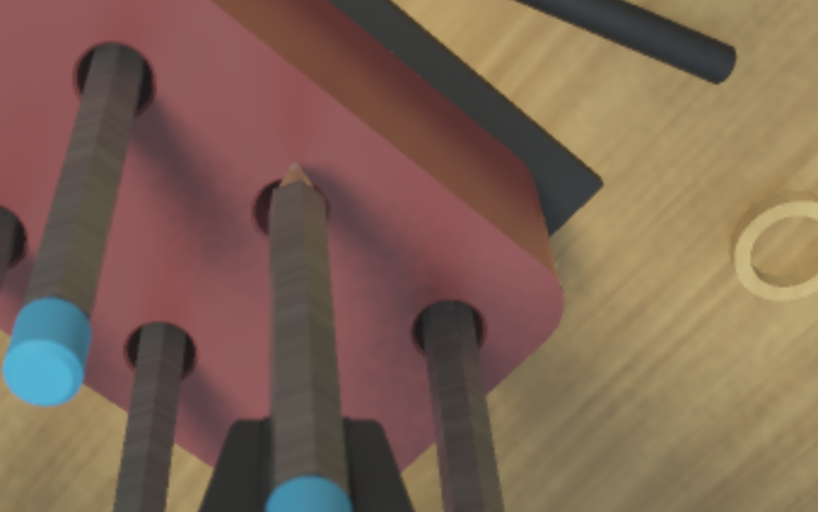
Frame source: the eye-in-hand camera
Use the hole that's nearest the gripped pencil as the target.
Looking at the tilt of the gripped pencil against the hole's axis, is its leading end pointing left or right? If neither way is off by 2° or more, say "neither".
neither
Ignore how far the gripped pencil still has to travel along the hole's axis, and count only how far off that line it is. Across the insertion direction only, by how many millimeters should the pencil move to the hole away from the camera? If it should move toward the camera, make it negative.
+8.5 mm
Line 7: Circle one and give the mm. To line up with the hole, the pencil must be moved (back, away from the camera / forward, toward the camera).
Back, away from the camera, 8.5 mm
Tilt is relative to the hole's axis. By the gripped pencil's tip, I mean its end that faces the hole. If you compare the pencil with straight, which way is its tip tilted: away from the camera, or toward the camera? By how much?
Away from the camera, 5 degrees
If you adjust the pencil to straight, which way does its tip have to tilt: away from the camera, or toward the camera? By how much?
Toward the camera, 5 degrees
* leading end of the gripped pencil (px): (294, 165)
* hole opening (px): (290, 213)
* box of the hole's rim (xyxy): [254, 180, 327, 245]
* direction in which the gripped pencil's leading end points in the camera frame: [-0.02, -0.52, 0.85]
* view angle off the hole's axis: 28°
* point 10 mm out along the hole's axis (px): (290, 243)
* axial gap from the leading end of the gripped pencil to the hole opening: 0.2 mm
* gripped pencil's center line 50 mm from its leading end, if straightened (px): (292, 335)
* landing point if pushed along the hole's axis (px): (294, 164)
